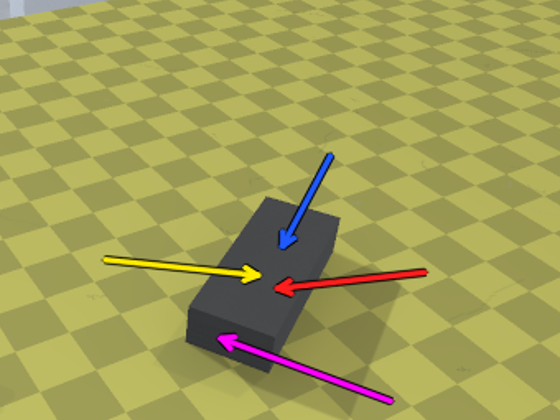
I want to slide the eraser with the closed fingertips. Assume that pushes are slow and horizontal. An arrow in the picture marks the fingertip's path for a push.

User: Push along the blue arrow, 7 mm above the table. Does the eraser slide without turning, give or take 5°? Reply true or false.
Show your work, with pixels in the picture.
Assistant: The push goes from [330, 155] to [282, 246].
In the picture, it goes mostly down.
The center of mass is at [267, 276].
The push's line passes through the center of mass.
Pushing down, through the center of mass, slides it with almost no turn.
Answer: true
